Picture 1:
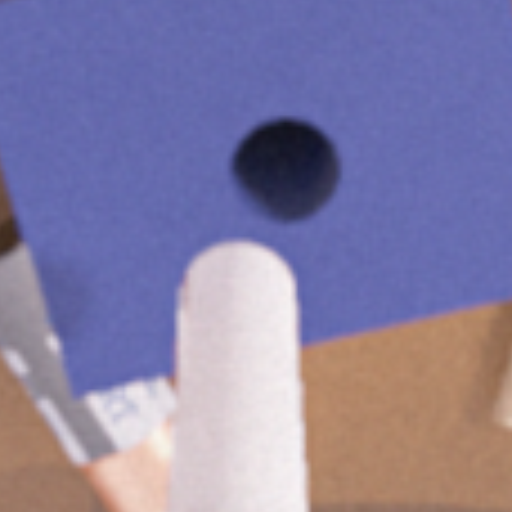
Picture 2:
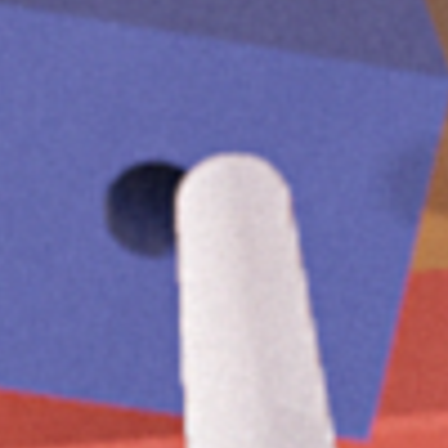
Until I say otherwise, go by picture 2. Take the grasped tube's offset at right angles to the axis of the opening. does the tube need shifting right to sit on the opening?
no
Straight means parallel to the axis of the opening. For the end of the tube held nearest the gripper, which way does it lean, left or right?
right
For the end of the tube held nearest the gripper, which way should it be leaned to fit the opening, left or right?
left
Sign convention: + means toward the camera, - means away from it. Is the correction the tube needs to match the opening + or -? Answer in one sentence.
The correction is -.
